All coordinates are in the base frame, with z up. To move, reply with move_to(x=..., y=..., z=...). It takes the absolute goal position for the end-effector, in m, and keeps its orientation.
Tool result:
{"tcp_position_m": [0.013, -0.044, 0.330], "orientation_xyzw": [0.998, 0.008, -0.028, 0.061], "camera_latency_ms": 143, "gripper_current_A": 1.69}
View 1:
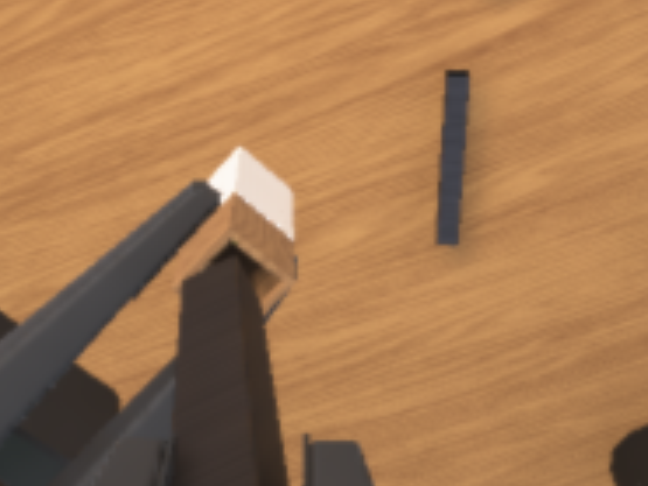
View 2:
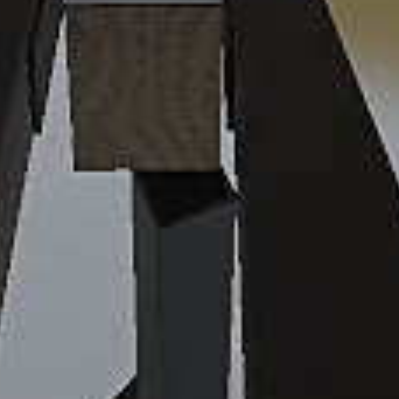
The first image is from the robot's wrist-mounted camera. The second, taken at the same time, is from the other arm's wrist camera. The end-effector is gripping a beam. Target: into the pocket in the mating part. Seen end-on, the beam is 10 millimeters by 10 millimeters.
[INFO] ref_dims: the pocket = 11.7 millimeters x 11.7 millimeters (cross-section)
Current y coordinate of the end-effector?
-0.044
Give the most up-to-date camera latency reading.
143 ms
